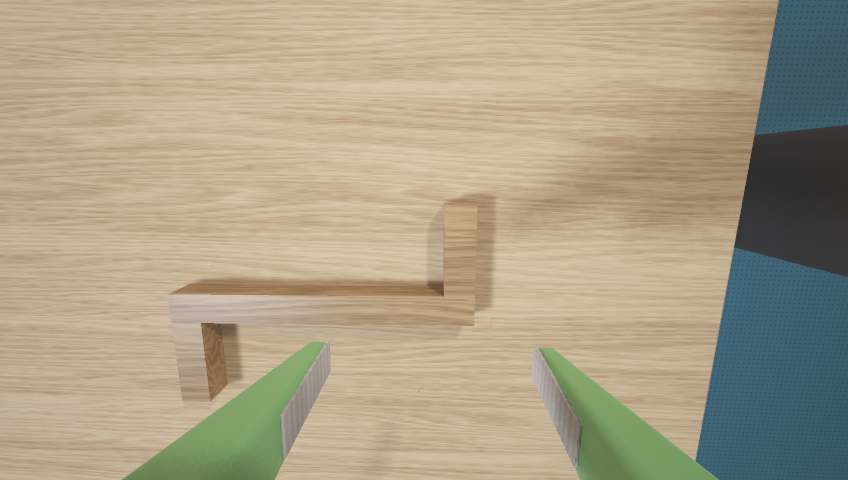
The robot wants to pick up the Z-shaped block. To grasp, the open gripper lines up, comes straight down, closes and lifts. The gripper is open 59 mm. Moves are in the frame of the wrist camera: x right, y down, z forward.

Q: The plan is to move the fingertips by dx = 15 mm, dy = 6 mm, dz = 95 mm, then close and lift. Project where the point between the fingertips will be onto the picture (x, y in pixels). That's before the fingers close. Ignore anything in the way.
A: [454, 313]

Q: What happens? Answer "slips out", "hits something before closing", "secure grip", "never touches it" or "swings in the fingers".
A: hits something before closing

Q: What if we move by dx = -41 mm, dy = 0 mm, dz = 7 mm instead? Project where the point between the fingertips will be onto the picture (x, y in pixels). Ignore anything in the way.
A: [298, 350]

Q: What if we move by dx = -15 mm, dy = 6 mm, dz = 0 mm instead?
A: [379, 380]

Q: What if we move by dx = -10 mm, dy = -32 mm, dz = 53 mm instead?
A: [406, 245]

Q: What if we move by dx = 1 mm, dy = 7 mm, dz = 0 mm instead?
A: [433, 381]

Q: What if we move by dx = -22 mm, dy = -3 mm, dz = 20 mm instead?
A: [365, 332]

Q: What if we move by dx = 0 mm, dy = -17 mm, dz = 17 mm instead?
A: [429, 292]

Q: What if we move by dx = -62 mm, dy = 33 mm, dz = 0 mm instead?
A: [218, 471]
